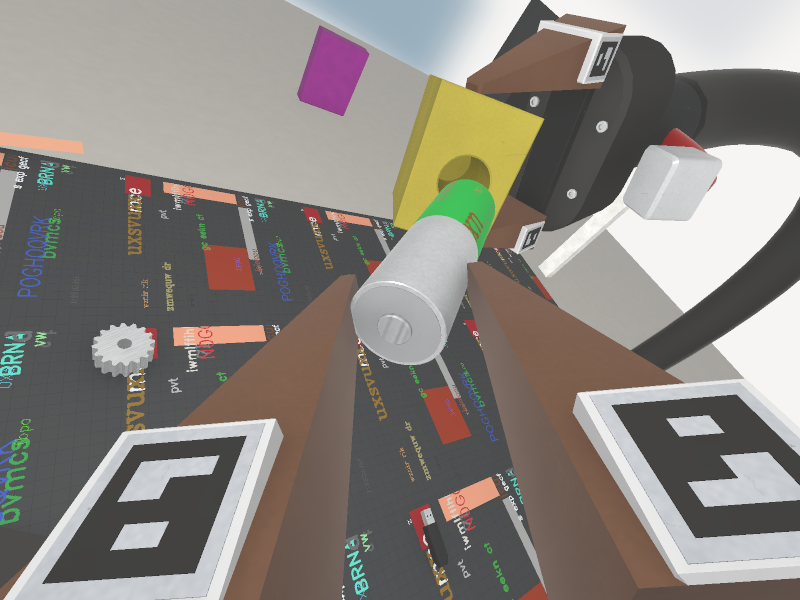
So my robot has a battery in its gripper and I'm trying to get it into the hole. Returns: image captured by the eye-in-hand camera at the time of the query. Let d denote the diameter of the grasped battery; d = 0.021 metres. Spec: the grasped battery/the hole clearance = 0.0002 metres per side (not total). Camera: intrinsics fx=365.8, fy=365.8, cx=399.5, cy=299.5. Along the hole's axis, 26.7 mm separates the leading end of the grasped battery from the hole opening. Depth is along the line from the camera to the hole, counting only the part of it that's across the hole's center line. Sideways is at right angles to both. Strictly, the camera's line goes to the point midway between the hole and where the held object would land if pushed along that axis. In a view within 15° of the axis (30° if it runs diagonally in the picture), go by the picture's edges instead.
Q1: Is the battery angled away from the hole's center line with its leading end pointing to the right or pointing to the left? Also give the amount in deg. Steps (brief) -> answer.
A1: Leading end at (464, 209)
50 mm back along its center line: (423, 278)
If it were straight, that would be at (500, 282)
The difference has a component of 65.1 px to the left
At about 4.19 px/mm, that's 65.1 / 4.19 = 15.5 mm
Its rear end leans asin(15.5 / 50) = 18° that way, so its leading end points to the right
Answer: Right, 18°

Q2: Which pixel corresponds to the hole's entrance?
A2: (464, 184)

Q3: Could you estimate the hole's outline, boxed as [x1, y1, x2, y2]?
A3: [438, 156, 490, 209]

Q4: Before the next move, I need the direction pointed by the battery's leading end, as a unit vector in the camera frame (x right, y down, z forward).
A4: [0.34, -0.53, 0.78]

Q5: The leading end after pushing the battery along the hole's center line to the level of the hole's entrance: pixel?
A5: (453, 186)
